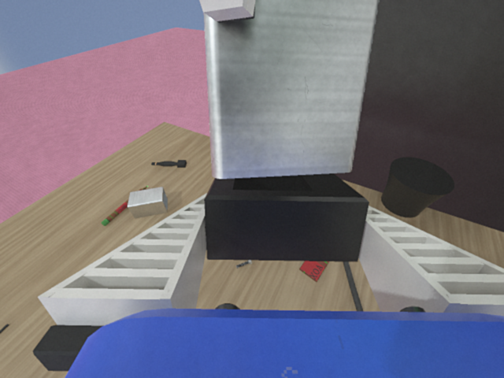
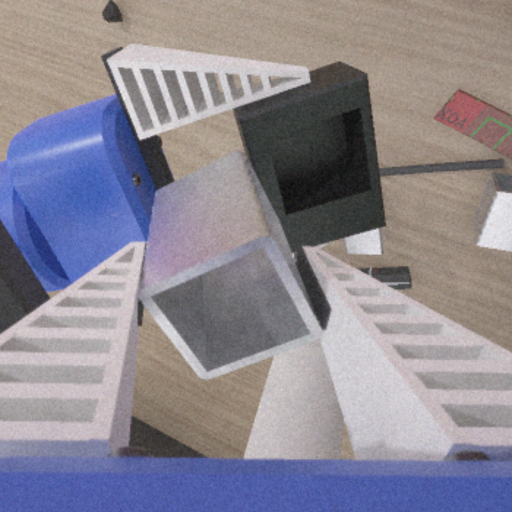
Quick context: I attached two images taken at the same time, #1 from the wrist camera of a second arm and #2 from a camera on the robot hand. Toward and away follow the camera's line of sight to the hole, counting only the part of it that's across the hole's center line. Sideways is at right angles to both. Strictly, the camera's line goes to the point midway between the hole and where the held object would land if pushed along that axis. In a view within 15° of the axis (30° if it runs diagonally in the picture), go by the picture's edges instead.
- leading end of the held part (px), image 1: (268, 157)
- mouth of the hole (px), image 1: (269, 178)
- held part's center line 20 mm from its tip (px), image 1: (271, 74)
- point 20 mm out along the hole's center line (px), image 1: (271, 132)
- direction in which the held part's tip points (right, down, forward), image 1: [-0.01, 0.95, 0.32]
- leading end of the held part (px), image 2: (218, 209)
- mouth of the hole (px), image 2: (320, 164)
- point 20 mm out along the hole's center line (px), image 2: (341, 190)
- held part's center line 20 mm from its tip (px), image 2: (223, 244)
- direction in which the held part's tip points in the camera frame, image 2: [0.01, -0.48, 0.88]
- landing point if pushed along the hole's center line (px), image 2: (214, 186)
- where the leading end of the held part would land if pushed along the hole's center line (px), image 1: (266, 216)

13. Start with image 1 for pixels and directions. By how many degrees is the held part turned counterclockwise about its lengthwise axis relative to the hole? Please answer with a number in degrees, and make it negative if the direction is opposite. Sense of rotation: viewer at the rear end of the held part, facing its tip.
10

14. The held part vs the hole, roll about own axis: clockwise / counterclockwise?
counterclockwise

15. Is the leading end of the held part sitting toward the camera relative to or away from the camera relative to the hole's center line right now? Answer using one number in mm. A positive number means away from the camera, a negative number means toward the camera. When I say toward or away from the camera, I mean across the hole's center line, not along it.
-36.7

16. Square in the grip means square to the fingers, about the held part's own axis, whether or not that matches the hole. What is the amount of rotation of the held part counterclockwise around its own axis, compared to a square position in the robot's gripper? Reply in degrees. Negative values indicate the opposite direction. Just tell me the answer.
31

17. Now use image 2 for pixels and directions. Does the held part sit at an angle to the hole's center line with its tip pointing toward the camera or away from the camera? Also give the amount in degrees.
away, 1°

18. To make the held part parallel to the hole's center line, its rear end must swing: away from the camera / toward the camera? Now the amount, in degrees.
away, 1°
